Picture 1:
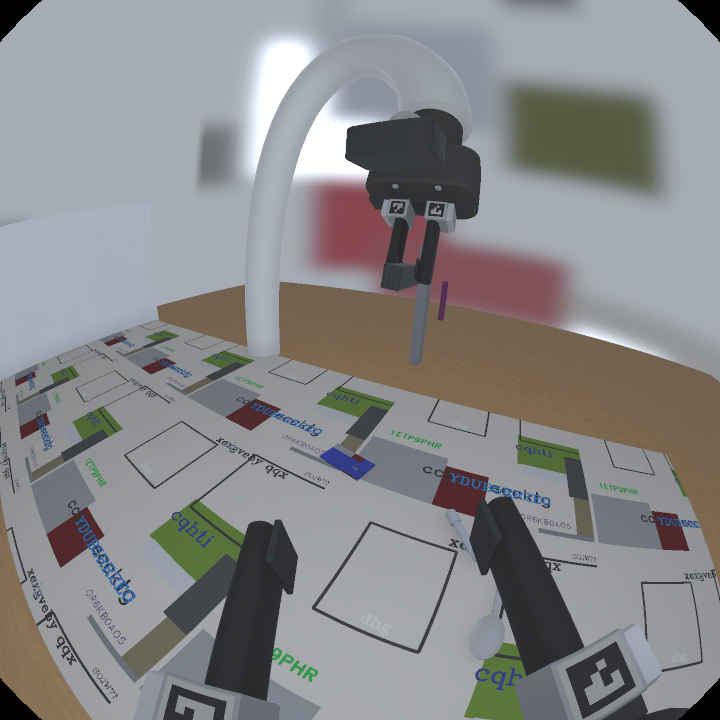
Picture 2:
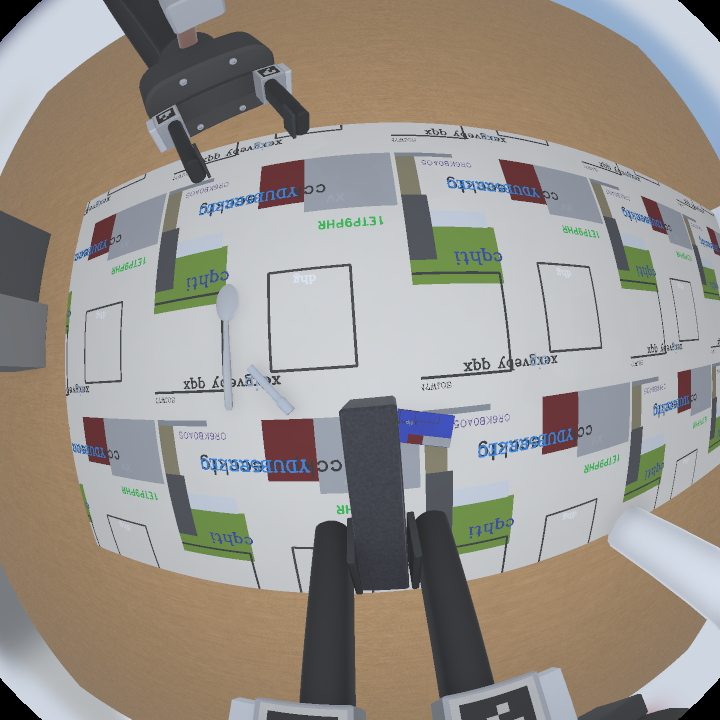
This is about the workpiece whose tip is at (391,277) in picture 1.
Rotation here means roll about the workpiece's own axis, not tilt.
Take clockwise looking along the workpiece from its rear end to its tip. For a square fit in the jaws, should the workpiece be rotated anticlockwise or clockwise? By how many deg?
Clockwise, 5 degrees
